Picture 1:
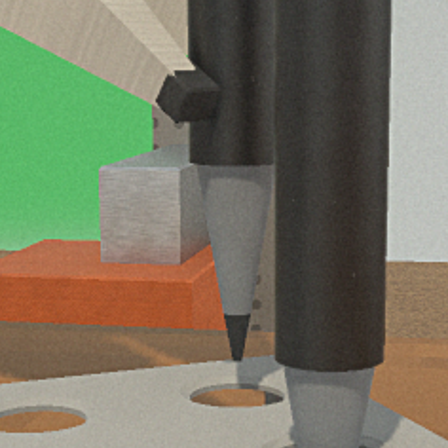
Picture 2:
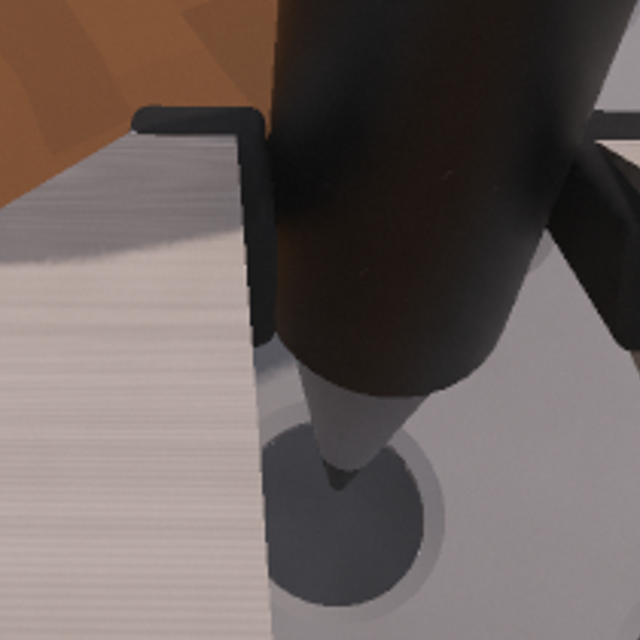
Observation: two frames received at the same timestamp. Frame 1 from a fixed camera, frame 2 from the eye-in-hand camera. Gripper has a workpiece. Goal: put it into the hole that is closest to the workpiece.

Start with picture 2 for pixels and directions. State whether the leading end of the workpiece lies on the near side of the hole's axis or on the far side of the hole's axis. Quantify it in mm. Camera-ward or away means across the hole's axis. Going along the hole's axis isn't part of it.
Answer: 0 mm
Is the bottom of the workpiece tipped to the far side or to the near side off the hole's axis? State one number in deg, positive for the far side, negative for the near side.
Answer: 0
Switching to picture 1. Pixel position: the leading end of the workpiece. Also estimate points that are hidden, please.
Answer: x=237, y=360
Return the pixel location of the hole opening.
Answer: x=237, y=390
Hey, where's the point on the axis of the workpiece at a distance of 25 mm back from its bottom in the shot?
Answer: x=237, y=239
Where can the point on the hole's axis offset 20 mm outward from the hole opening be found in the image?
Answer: x=236, y=295
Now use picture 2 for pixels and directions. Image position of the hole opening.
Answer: x=332, y=505
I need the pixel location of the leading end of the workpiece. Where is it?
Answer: x=337, y=481
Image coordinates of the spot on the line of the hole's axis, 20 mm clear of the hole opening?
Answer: x=349, y=428
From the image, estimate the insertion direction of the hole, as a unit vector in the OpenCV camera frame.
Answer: [0.00, 0.64, 0.77]
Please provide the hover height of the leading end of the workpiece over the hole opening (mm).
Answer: 6
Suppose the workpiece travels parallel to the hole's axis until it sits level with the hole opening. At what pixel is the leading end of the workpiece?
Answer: x=332, y=503
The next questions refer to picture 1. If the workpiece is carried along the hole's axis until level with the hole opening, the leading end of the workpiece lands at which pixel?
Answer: x=237, y=390
